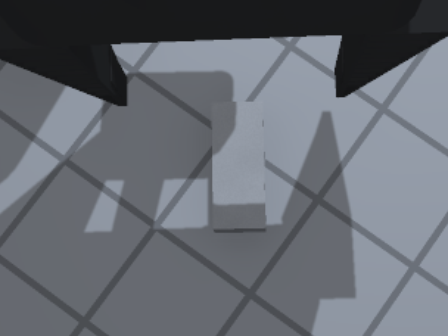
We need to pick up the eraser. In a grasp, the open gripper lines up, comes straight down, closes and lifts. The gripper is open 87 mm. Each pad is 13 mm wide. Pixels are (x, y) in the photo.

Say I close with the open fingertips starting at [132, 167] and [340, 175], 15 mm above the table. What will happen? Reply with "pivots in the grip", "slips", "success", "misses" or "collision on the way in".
misses
